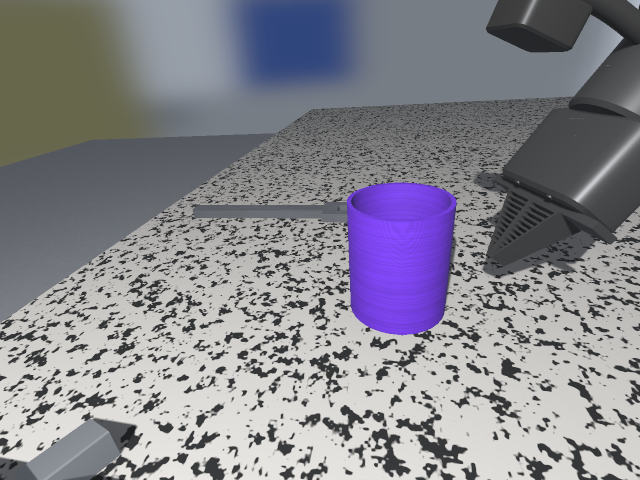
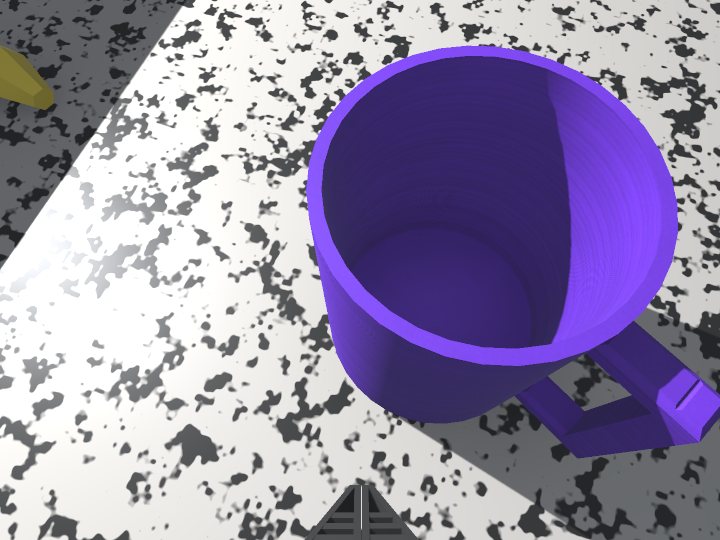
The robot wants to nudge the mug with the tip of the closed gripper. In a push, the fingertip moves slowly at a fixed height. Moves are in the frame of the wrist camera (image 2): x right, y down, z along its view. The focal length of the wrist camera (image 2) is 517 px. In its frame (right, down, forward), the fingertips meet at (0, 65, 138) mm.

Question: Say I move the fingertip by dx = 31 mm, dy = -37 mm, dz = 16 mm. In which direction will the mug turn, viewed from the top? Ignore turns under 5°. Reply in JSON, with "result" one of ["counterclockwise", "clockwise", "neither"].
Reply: {"result": "counterclockwise"}
